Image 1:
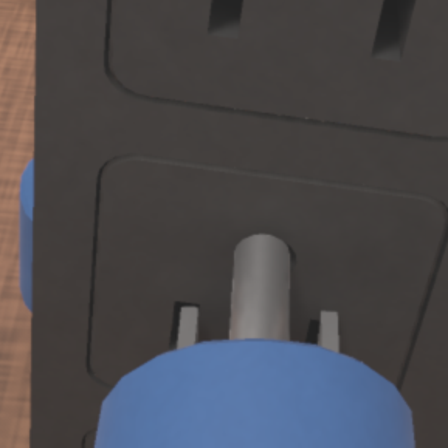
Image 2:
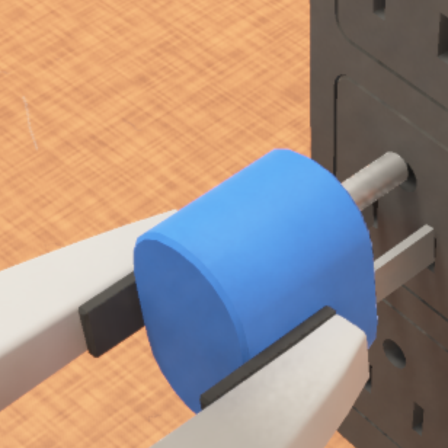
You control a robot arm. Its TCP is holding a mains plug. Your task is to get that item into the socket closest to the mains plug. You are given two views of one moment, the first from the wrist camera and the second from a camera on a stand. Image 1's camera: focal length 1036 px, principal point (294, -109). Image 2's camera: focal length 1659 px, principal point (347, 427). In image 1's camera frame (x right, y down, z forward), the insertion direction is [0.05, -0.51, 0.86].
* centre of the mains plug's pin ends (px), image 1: (260, 292)
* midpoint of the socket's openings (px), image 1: (257, 301)
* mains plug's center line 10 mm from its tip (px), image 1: (256, 395)
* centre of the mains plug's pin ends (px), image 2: (400, 196)
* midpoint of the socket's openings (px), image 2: (402, 204)
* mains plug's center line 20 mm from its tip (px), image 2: (302, 264)
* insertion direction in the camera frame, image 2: [0.74, -0.51, 0.43]
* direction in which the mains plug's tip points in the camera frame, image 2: [0.71, -0.54, 0.45]
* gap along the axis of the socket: 0.6 mm
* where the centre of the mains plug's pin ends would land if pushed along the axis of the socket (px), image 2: (403, 194)
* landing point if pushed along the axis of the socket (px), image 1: (260, 286)
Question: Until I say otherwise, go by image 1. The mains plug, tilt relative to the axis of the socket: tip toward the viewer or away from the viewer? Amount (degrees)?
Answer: 1 deg toward
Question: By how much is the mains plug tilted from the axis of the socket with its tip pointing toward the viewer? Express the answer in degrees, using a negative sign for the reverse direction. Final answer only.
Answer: 1
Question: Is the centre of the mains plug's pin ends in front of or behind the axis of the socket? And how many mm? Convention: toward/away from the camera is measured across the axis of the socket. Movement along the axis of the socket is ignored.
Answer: 2.0 mm in front
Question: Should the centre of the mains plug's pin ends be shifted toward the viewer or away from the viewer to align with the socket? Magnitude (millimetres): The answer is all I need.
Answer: 2.0 mm away
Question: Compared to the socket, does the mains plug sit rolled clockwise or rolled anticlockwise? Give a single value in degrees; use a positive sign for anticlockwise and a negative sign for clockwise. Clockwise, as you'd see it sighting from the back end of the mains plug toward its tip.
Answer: 5
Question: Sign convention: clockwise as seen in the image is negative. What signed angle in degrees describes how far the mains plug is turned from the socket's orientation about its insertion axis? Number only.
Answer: 5
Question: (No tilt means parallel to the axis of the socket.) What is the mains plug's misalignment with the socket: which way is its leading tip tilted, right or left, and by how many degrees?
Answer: Left, 3 degrees
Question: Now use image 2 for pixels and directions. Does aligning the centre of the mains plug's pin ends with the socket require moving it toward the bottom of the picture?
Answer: yes
